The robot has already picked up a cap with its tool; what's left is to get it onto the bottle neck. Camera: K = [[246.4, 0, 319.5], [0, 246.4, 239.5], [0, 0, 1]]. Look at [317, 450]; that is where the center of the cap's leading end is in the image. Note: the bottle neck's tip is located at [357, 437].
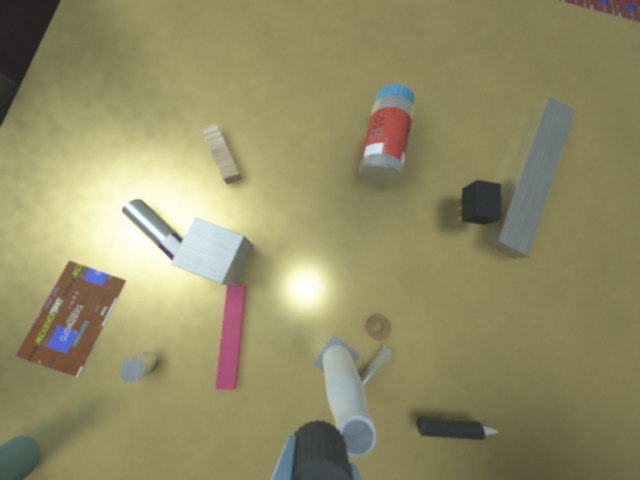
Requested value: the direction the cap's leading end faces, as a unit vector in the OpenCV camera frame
[-0.03, 0.07, 1.00]

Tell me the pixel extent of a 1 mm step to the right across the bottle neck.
1.9

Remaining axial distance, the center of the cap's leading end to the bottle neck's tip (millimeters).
21 mm

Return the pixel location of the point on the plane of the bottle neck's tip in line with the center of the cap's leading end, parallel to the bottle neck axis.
[316, 420]

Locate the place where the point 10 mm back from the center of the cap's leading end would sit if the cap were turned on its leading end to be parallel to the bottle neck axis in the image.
[318, 469]

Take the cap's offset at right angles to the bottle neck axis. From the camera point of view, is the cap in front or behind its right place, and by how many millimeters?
In front, 12 mm

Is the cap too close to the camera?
Yes.
